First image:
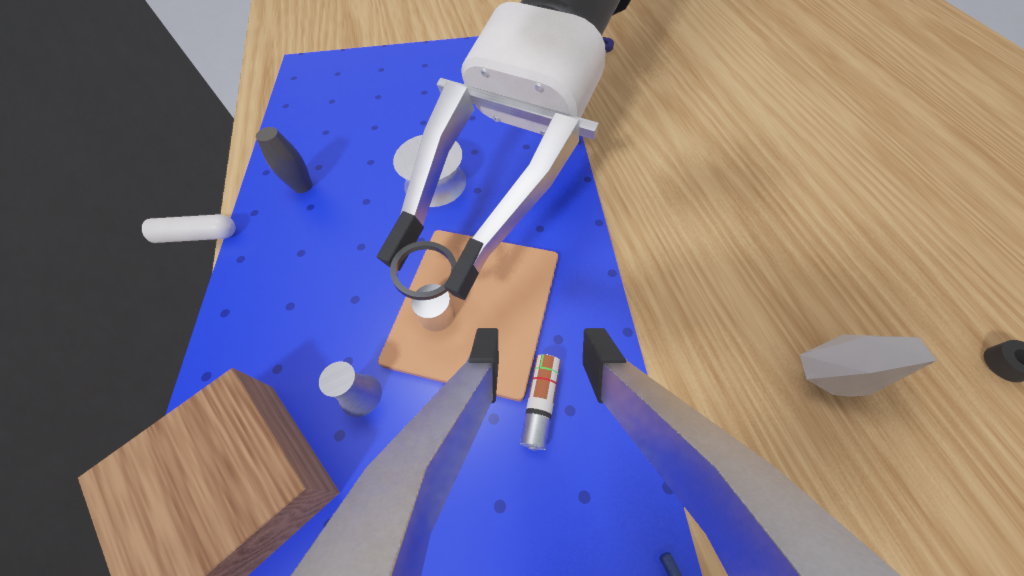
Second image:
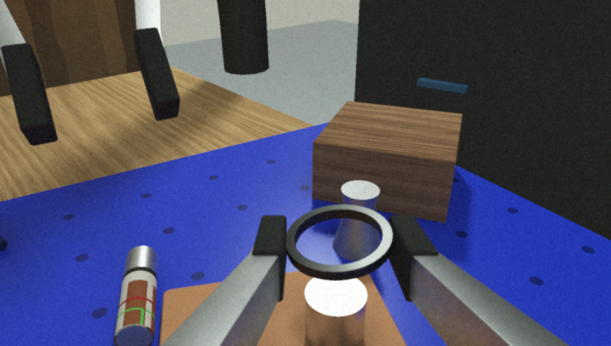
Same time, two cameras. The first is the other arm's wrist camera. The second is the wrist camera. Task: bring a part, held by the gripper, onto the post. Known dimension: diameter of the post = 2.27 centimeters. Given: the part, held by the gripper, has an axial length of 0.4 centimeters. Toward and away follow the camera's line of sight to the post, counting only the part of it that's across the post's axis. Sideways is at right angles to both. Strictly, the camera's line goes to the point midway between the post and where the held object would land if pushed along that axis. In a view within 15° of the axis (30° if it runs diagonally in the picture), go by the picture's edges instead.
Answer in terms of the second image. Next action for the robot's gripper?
Swing the part's top 6.5° right and 2.8° away from the camera, pivoting on its bottom. Shift the part 4.6 mm away from the camera. Then push it straight on.
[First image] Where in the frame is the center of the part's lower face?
(424, 271)
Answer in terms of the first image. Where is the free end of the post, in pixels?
(430, 300)
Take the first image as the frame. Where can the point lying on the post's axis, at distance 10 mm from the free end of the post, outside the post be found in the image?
(426, 292)
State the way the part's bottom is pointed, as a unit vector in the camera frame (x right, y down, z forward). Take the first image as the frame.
[-0.08, 0.48, 0.88]
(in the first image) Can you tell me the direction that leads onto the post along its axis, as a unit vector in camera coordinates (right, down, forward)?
[0.04, 0.49, 0.87]
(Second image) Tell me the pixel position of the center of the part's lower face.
(339, 244)
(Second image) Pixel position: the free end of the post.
(335, 292)
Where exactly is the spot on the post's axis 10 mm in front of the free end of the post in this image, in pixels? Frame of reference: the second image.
(336, 271)
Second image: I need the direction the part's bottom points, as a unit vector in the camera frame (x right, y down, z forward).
[0.12, 0.86, 0.49]
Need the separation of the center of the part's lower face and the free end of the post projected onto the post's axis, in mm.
25.4 mm
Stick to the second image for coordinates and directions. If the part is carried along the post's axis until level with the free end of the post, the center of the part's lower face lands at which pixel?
(336, 301)
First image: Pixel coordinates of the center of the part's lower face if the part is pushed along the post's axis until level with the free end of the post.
(434, 294)
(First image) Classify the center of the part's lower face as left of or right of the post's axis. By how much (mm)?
right, 3.7 mm
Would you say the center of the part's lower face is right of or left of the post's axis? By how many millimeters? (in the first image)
right, 3.7 mm
